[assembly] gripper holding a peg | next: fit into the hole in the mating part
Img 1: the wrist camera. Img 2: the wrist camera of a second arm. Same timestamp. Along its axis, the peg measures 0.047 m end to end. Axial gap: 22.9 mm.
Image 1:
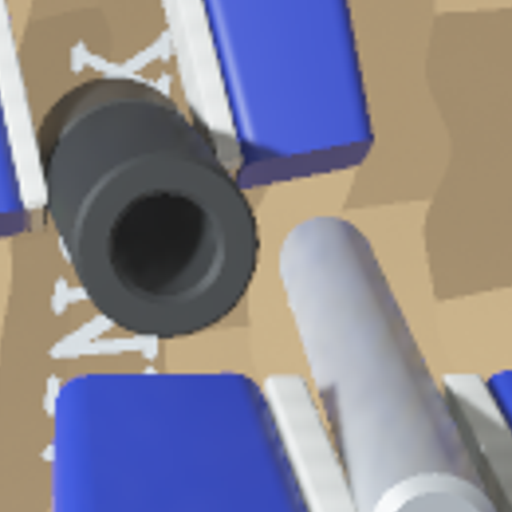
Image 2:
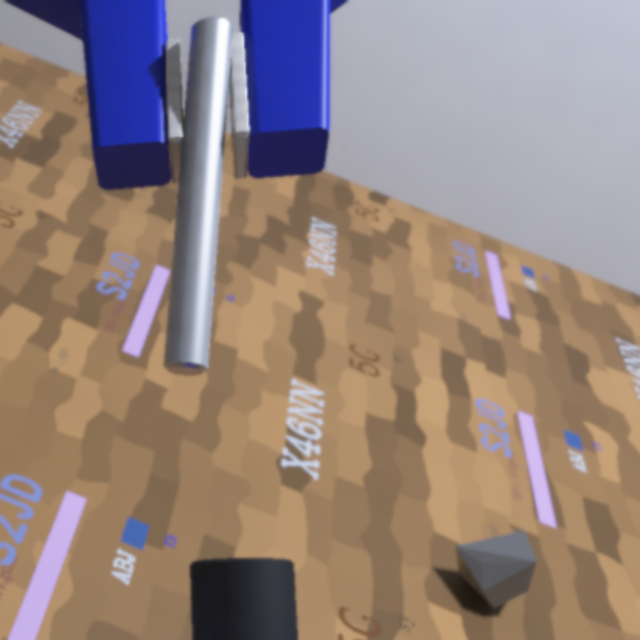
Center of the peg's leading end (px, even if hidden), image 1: x=325, y=260
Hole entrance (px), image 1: x=166, y=246
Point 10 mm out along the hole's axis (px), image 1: x=190, y=285
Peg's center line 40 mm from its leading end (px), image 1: x=416, y=490
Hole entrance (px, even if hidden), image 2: x=241, y=561
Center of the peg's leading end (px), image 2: x=185, y=371
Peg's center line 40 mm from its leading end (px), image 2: x=208, y=72
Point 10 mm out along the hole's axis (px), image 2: x=237, y=480
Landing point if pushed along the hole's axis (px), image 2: x=191, y=559
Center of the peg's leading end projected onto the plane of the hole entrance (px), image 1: x=254, y=173
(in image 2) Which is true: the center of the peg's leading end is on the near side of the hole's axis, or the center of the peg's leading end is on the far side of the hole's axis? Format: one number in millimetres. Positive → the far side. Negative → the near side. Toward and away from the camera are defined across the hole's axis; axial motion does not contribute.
-5
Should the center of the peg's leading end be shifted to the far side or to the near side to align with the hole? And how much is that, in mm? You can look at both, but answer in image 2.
Far side, 5 mm
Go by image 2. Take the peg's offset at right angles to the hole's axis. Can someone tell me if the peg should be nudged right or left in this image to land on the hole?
It should be nudged right.
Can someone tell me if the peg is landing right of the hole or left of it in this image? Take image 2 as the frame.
It's landing left of it.
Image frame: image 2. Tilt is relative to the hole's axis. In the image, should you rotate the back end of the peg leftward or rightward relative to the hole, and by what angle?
Leftward, 6°
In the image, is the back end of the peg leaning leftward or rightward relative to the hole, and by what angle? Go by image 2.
Rightward, 6°
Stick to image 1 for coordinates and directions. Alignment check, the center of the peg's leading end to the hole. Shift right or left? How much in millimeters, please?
Left, 6 mm
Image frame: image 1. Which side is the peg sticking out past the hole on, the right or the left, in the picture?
right
